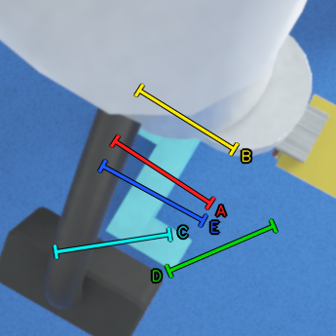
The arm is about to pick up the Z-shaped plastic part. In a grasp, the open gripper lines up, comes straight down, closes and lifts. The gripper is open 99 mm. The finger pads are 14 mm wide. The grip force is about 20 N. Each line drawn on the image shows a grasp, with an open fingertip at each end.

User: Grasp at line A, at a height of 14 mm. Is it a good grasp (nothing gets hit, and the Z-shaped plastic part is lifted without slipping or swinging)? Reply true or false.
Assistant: true
